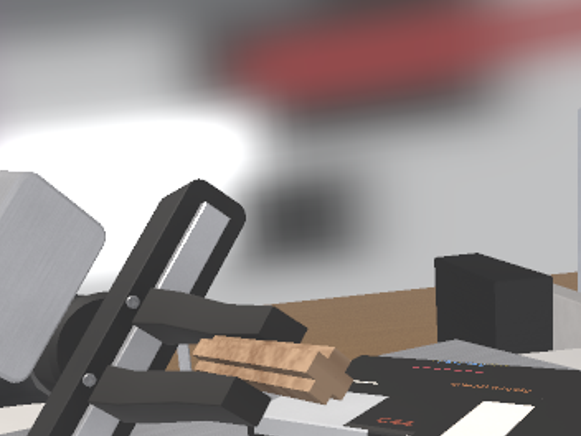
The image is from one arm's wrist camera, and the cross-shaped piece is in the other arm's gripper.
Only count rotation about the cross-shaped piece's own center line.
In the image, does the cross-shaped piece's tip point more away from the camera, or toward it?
Toward
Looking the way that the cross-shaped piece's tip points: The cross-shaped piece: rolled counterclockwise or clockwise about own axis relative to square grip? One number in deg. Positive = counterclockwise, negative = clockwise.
4.2
